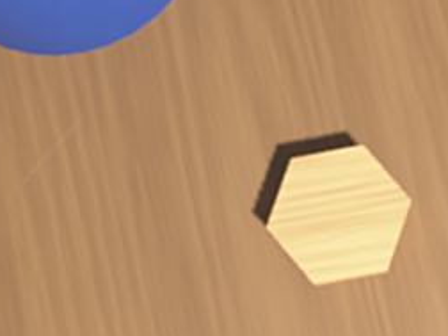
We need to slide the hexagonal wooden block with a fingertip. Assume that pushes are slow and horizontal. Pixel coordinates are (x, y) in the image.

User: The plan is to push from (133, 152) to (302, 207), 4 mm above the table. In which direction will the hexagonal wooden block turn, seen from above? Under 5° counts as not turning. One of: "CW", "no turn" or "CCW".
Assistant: no turn
